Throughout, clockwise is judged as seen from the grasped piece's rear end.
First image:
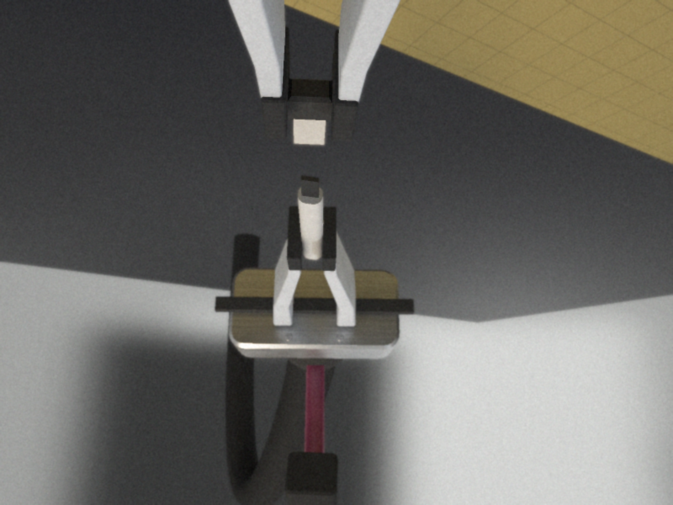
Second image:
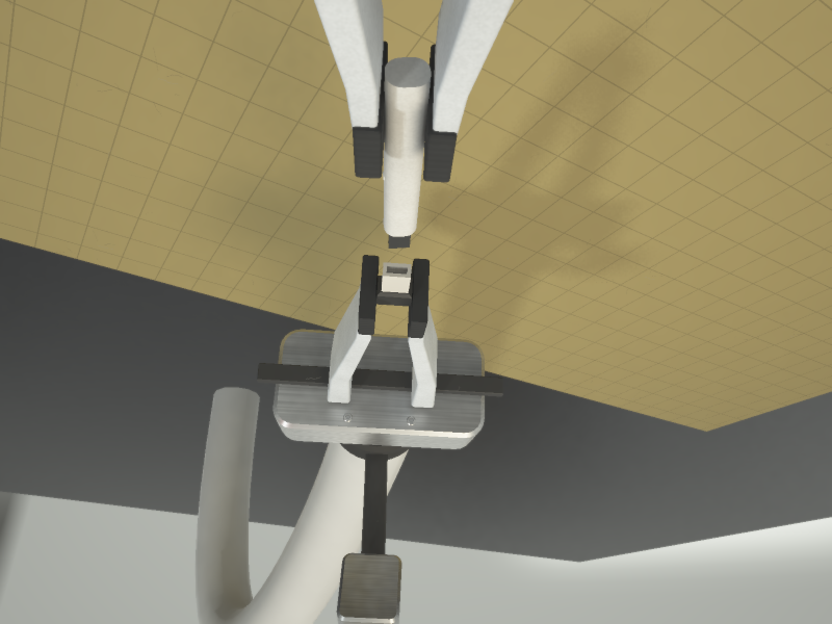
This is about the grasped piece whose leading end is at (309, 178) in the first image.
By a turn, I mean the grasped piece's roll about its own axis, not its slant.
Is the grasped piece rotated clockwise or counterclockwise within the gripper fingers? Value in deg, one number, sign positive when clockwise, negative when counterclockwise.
-7
